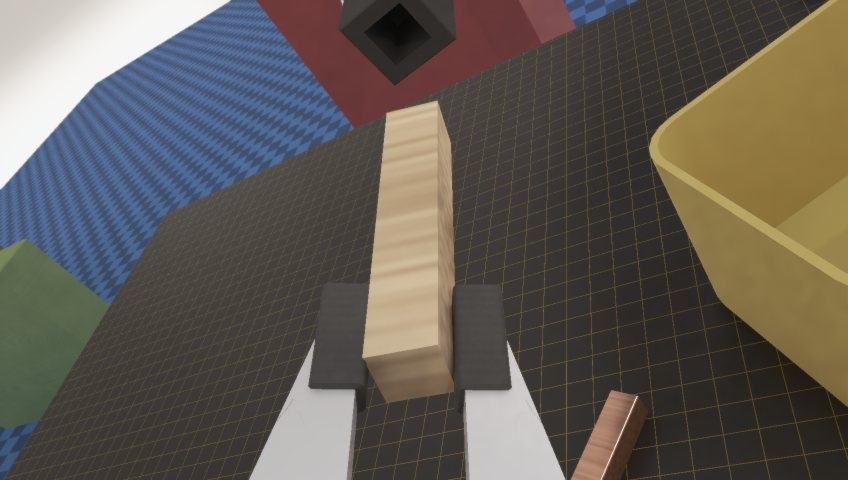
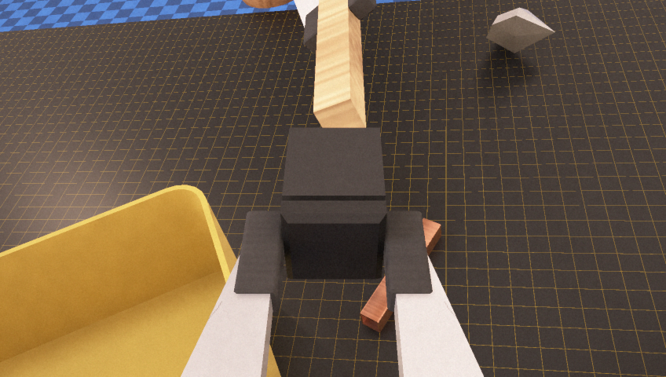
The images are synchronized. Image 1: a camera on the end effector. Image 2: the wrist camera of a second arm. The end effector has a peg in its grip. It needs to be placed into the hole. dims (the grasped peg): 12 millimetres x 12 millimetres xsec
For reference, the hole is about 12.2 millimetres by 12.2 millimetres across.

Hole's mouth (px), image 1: x=397, y=34
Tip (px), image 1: x=419, y=128
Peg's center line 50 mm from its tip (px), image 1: x=414, y=281
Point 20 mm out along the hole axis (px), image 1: x=396, y=75
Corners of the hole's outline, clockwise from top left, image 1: x=363, y=32, x=399, y=2, x=431, y=37, x=395, y=65
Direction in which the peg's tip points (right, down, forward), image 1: [0.00, -0.66, 0.75]
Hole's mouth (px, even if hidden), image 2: x=334, y=160
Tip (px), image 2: x=339, y=120
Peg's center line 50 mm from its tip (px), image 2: x=339, y=33
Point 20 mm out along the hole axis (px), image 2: x=335, y=112
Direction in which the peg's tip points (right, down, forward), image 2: [0.00, 0.71, -0.70]
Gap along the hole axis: 30 mm
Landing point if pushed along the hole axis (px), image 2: x=339, y=188
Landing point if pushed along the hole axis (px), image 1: x=419, y=64
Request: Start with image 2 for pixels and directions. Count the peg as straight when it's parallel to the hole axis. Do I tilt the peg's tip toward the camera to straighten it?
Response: Yes.
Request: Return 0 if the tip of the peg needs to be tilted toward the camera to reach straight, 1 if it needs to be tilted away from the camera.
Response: 0
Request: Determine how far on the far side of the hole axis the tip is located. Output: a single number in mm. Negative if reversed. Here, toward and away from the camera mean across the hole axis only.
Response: +10
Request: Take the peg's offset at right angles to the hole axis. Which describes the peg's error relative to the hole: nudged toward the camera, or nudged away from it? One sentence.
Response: It's nudged away from the camera.
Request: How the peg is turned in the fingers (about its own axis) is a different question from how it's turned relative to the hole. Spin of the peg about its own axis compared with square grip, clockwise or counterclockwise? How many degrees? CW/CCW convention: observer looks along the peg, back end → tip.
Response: Counterclockwise, 16.7°
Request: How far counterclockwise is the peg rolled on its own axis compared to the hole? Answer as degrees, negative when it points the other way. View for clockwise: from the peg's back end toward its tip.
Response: -24.2
